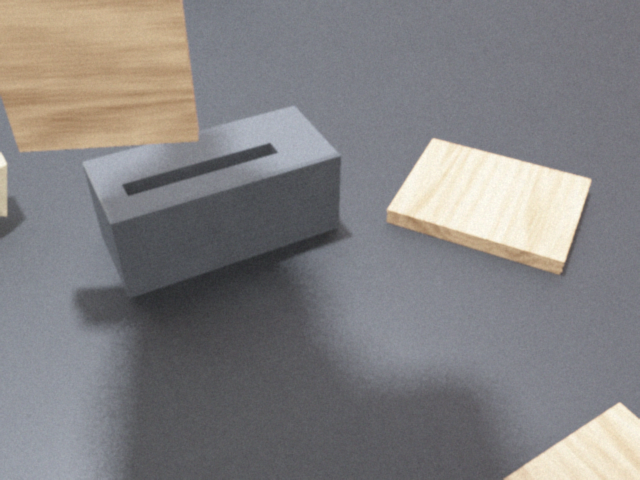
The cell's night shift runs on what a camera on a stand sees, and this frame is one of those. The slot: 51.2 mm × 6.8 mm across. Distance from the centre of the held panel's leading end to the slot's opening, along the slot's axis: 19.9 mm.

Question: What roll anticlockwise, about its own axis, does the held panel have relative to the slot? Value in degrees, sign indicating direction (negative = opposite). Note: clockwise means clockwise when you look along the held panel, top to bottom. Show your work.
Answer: Across its bottom, its midline runs from (21, 146) to (198, 136)
Matched to the slot, that would run from (21, 164) to (193, 119)
So it's rolled about 21° clockwise
So: -21
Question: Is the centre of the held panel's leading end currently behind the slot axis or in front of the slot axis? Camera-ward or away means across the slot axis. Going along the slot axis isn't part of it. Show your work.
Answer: Bottom at (111, 141), slot at (202, 168)
Gap along the axis ≈ 19.9 mm
Pushed straight in, it lands at (123, 195)
Its miss has a component of 14.6 px toward the viewer
Scale that way ≈ 1.88 px/mm
Offset = 14.6 / 1.88 = 7.8 mm
So: In front
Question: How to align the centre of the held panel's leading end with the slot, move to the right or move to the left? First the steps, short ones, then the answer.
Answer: Bottom at (111, 141), slot at (202, 168)
Gap along the axis ≈ 19.9 mm
Pushed straight in, it lands at (123, 195)
Its miss has a component of 82.4 px to the left
Scale that way ≈ 3.22 px/mm
Offset = 82.4 / 3.22 = 25.6 mm
So: Right
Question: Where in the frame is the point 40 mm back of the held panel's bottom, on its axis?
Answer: (81, 9)
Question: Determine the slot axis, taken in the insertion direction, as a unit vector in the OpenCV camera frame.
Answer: [0.00, 0.74, 0.67]
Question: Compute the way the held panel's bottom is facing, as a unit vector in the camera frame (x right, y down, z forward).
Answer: [0.00, 0.74, 0.67]
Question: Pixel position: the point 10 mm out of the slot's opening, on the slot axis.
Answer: (199, 142)
